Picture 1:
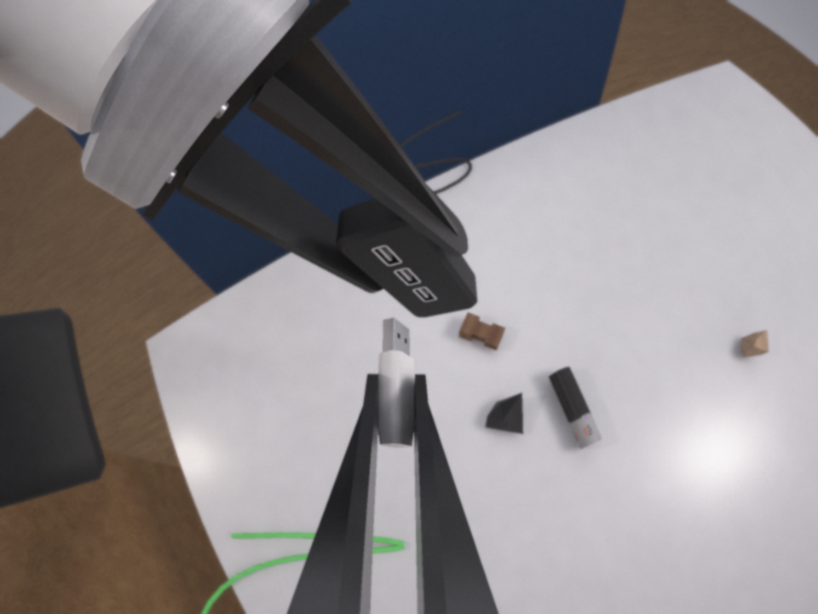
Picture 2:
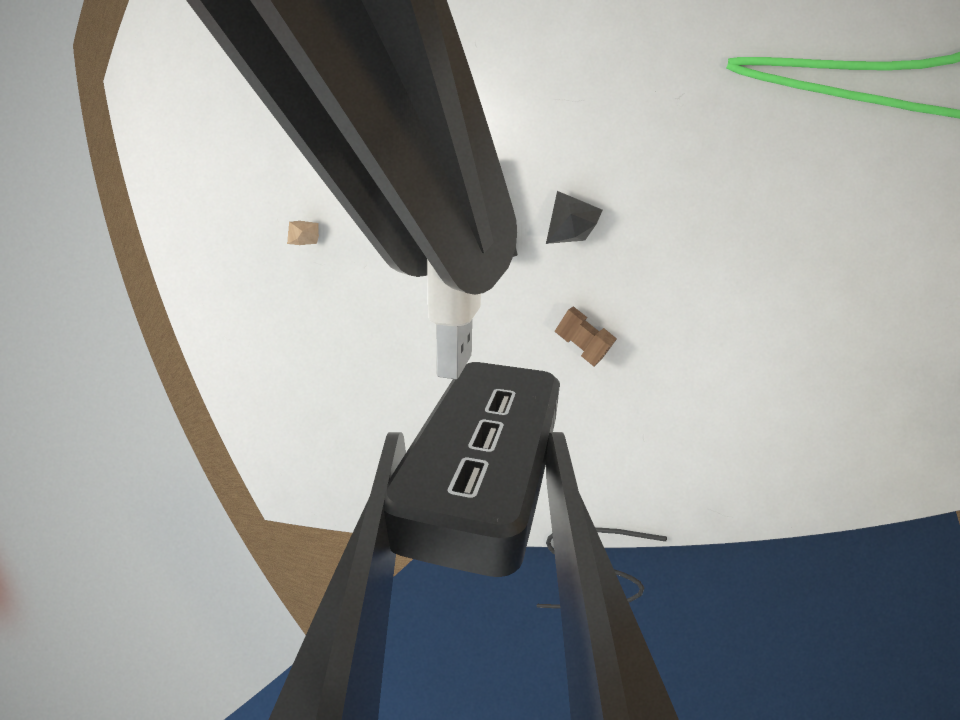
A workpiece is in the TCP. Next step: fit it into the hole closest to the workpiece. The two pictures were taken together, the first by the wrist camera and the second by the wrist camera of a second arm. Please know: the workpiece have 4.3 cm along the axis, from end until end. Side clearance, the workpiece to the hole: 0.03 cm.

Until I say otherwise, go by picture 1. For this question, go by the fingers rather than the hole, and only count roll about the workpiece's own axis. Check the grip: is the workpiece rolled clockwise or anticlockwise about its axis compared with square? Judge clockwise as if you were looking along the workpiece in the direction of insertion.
Anticlockwise

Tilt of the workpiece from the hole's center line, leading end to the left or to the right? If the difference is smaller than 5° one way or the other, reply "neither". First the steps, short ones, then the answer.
Leading end at (396, 324)
30 mm back along its center line: (396, 408)
If it were straight, that would be at (396, 408)
The difference has a component of 0.0 px to the left
At about 3.03 px/mm, that's 0.0 / 3.03 = 0.0 mm
Its rear end leans asin(0.0 / 30) = 0° that way
Answer: neither

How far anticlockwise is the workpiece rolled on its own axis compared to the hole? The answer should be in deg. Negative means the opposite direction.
1

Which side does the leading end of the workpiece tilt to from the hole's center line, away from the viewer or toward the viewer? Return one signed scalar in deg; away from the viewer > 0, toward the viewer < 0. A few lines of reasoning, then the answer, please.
If it were straight, the workpiece would be seen about 67° from end-on
It's seen about 67° from end-on
Its rear end leans 67 - 67 = 0°
Answer: 0

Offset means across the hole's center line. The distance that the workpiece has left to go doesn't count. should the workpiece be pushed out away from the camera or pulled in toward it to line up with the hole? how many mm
pushed out away from the camera, 0.8 mm

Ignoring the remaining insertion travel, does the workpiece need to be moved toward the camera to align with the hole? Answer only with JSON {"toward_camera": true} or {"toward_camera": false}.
{"toward_camera": false}

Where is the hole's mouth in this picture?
(387, 256)

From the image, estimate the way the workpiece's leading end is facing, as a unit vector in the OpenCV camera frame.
[-0.01, -0.90, 0.43]

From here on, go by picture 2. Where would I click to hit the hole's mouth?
(468, 476)

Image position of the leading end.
(454, 366)

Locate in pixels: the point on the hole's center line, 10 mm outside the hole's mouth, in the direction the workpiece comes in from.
(469, 443)

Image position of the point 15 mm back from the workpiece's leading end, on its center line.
(455, 299)

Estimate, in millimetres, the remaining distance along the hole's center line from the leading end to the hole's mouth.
29.0 mm

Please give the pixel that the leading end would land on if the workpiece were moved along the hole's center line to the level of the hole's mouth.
(454, 471)

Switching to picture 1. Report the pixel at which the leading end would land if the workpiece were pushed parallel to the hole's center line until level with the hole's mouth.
(397, 255)

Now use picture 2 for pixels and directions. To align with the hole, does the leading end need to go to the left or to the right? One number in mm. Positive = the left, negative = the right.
-3.4

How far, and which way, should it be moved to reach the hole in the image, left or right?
3.4 mm right
